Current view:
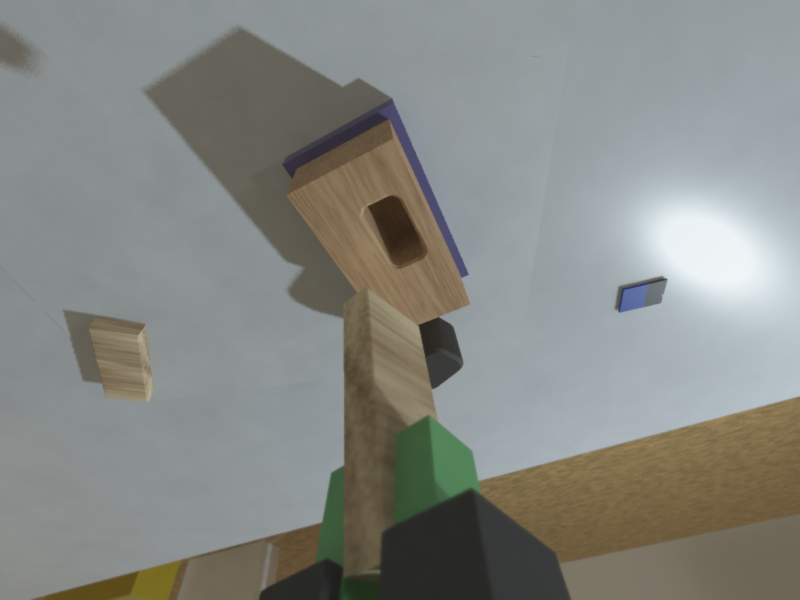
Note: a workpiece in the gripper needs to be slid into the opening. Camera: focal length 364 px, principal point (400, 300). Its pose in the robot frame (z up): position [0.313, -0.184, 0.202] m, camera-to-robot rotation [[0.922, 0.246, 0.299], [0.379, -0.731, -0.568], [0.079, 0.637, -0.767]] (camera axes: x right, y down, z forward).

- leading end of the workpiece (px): (382, 316)
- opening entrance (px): (395, 234)
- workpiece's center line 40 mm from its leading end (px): (393, 412)
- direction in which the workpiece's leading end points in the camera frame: [-0.11, -0.68, 0.73]
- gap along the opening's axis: 57.8 mm
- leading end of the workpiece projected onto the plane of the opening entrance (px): (377, 238)

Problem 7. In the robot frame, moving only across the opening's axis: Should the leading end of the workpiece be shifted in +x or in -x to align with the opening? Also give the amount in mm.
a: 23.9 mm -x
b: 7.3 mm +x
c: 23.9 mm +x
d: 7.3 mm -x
b

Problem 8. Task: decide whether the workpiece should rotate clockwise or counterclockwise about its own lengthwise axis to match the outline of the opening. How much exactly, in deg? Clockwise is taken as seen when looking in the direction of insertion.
clockwise, 15 degrees

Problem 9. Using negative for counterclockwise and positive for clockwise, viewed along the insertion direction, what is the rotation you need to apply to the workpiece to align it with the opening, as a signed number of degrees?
+15°

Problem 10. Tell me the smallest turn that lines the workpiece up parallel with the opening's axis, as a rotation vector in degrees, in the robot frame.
[-2, -3, 0]

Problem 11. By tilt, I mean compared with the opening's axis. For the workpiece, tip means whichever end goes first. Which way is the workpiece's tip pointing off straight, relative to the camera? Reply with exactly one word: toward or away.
toward

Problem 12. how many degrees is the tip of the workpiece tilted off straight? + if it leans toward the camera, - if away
+3°

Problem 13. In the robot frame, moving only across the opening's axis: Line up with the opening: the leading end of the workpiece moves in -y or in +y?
+y

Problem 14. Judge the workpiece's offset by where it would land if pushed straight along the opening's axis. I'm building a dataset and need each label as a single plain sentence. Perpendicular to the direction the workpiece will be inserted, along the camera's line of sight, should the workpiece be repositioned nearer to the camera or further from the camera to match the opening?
It should be repositioned nearer to the camera.
